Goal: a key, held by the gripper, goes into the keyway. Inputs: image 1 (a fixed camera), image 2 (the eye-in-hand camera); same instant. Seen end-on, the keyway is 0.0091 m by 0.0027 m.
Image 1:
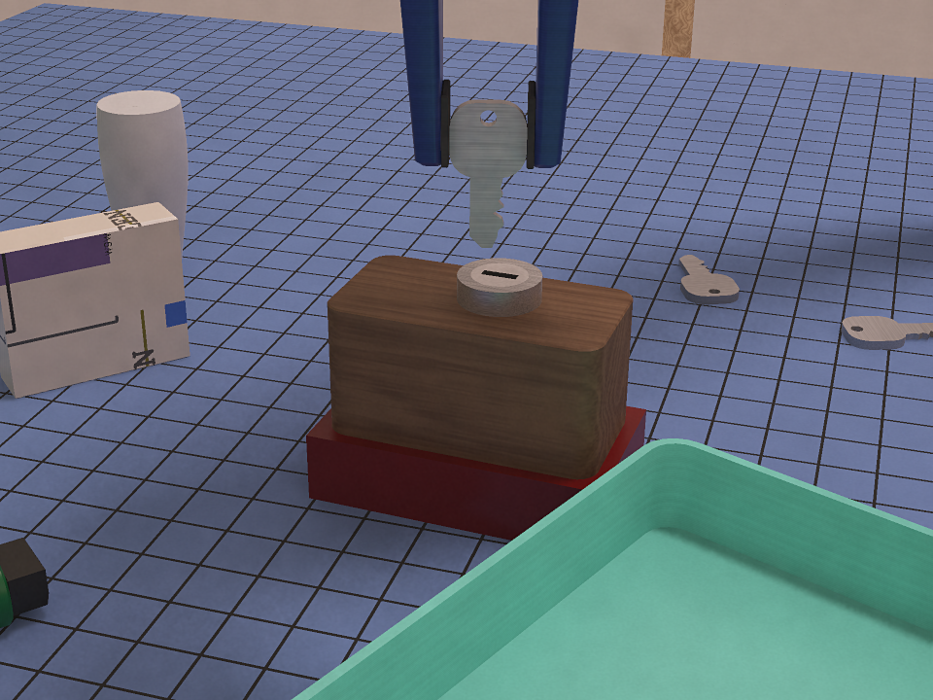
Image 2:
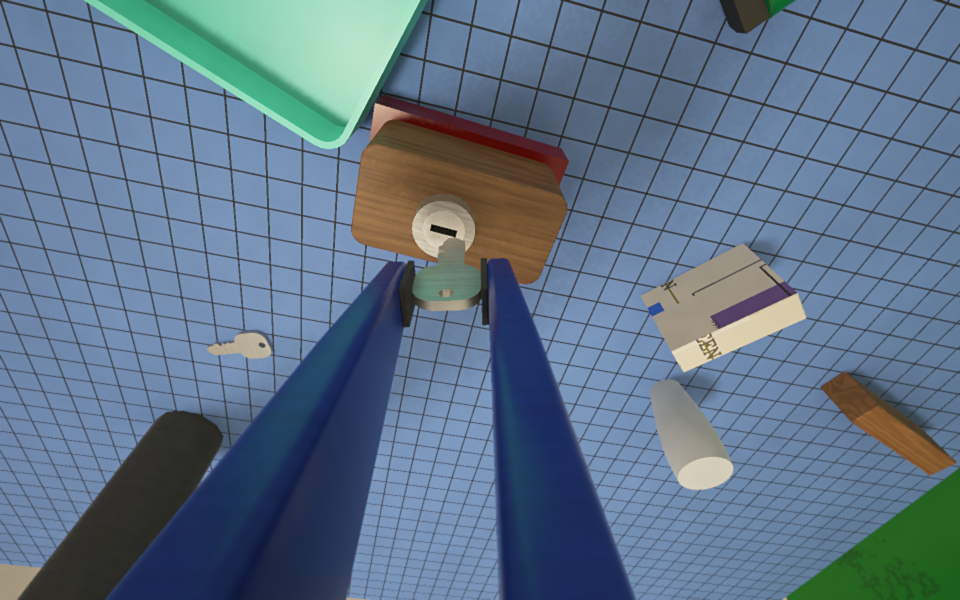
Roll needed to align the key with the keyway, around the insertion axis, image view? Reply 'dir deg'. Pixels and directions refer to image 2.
cw 18
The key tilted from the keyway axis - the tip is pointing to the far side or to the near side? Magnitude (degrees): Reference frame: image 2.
Near side, 1°
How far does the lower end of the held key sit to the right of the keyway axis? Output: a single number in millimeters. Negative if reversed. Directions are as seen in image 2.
+3.3
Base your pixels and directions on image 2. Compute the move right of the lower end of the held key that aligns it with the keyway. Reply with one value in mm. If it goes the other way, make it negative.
-3.3
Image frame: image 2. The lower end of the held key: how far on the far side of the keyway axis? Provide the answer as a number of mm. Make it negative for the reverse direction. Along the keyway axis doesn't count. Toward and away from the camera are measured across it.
-0.6
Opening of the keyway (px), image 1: (499, 274)
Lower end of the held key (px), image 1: (486, 246)
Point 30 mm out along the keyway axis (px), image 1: (501, 160)
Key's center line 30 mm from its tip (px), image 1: (488, 129)
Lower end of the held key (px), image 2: (452, 240)
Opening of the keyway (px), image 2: (443, 230)
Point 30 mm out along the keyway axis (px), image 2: (436, 275)
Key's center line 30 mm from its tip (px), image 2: (447, 291)
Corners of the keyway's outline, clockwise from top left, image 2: (431, 223), (457, 230), (455, 237), (429, 230)
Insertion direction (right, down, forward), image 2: [0.00, -0.56, 0.83]
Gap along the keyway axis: 7.6 mm
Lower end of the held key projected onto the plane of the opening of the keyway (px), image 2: (453, 230)
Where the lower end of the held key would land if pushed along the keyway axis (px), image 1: (486, 274)
